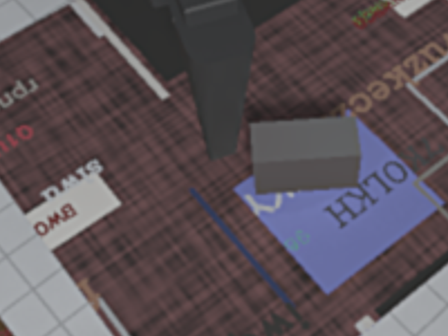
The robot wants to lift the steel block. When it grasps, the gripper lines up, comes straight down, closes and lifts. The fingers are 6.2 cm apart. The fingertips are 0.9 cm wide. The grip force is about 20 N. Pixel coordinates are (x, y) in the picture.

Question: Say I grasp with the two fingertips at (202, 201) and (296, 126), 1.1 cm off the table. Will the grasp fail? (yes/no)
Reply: yes
